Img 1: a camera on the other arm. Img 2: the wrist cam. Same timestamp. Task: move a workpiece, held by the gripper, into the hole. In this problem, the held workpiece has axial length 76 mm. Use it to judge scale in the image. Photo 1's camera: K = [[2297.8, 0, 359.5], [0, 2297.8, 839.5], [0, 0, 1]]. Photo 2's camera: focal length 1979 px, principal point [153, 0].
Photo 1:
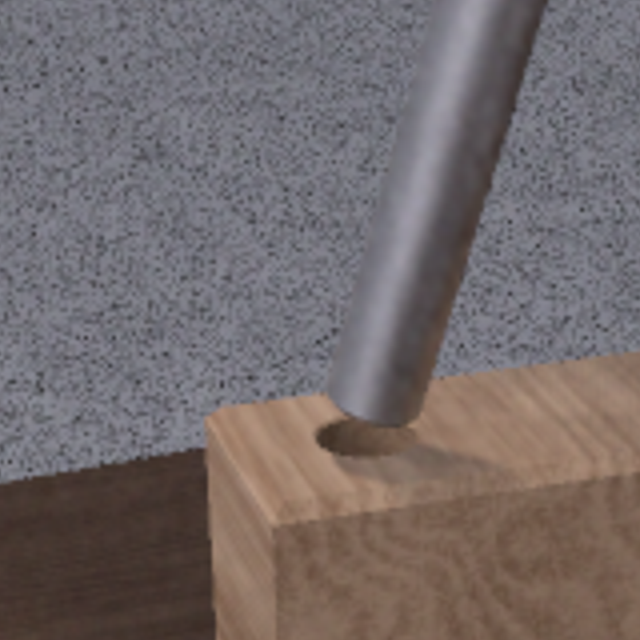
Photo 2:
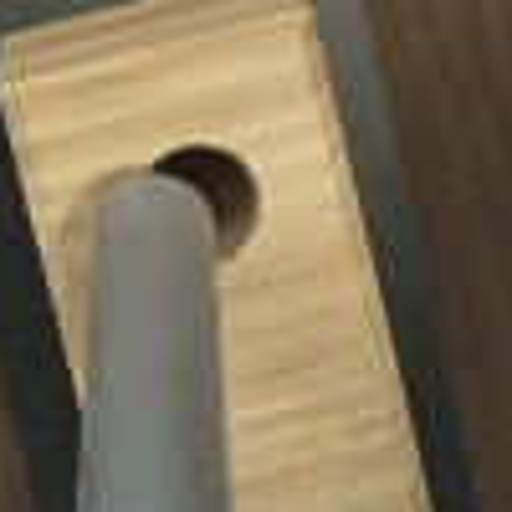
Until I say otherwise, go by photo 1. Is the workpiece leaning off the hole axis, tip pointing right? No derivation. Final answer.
No
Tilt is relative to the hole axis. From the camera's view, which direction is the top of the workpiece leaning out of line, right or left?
Right
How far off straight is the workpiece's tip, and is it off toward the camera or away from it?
3.0°, away from the camera
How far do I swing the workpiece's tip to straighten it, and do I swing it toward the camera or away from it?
3.0°, toward the camera
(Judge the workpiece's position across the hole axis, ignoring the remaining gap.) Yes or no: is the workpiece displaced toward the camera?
Yes
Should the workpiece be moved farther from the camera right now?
Yes
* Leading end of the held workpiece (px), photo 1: [370, 408]
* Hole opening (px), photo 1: [367, 435]
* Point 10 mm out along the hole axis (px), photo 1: [366, 351]
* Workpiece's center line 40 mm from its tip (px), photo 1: [473, 57]
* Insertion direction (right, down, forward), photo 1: [0.01, 0.83, 0.56]
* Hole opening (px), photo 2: [197, 208]
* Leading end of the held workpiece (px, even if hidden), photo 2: [153, 222]
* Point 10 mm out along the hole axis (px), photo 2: [208, 232]
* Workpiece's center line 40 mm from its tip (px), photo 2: [153, 486]
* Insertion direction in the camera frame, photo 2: [-0.07, -0.11, 0.99]
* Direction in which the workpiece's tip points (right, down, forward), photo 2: [0.00, -0.37, 0.93]
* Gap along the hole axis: 5 mm
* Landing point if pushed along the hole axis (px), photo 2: [149, 210]
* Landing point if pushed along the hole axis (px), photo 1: [371, 451]
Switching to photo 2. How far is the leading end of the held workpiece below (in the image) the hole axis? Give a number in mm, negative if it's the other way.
0
